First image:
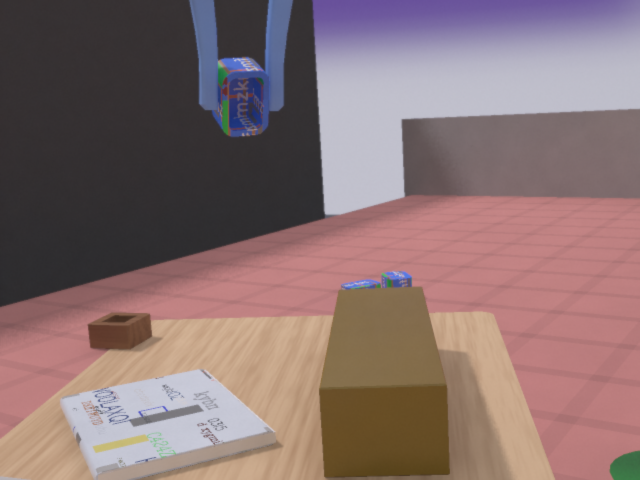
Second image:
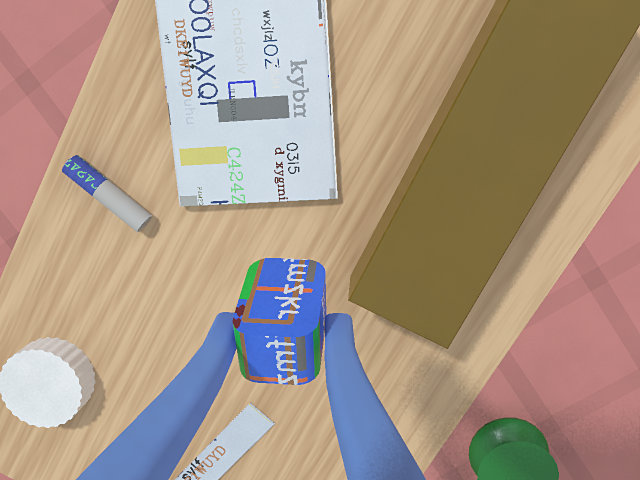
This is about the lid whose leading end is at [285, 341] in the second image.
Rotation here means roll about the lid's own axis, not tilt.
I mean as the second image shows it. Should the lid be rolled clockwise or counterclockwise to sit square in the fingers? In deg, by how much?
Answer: Counterclockwise, 5°
